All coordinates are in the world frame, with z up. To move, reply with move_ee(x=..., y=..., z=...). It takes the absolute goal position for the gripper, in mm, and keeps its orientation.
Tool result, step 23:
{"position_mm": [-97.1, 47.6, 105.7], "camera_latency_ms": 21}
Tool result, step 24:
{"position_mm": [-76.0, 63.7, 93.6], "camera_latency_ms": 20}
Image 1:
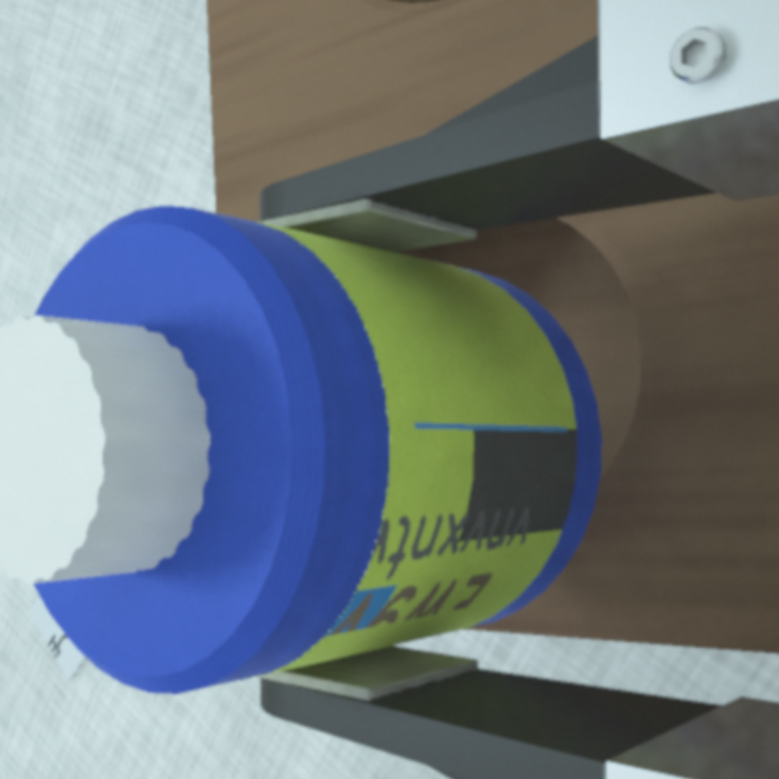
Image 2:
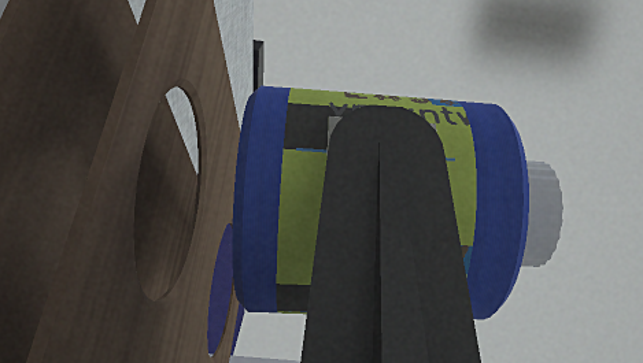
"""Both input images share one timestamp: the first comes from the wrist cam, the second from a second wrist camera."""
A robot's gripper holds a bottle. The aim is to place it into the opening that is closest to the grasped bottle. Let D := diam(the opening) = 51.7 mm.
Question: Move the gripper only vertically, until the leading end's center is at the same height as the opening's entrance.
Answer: move_ee(x=-76.0, y=63.7, z=74.6)
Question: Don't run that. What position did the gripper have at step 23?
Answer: [-97.1, 47.6, 105.7]
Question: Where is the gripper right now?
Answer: [-76.0, 63.7, 93.6]
